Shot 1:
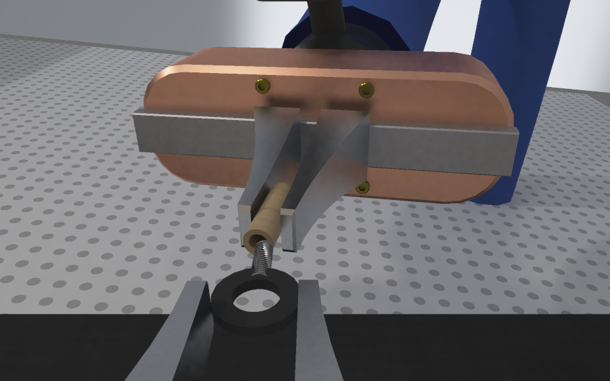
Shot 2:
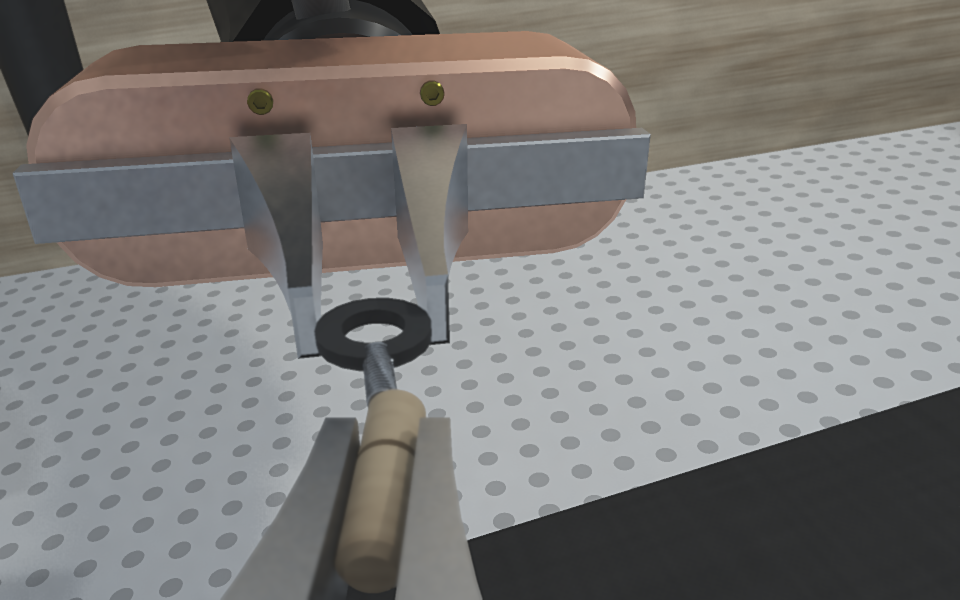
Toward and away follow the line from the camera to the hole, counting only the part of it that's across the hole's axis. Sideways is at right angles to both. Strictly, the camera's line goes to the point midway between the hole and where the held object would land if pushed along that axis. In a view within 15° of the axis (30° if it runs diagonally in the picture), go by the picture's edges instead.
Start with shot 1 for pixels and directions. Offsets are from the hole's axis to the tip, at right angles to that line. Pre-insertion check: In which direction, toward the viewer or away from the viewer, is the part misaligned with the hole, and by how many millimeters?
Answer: Toward the viewer, 1.0 mm
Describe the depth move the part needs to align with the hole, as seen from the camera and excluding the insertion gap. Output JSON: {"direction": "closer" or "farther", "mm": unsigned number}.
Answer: {"direction": "farther", "mm": 1.0}
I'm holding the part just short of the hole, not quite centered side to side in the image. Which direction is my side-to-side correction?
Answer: Leftward.
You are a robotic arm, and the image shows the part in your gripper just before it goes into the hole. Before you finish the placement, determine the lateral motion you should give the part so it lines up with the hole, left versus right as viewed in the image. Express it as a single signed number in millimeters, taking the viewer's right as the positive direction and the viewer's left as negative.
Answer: -1.6 mm
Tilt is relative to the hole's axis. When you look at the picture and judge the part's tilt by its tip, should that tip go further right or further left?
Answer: The tip should go further right.
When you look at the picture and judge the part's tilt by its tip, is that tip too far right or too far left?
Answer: The tip is too far left.
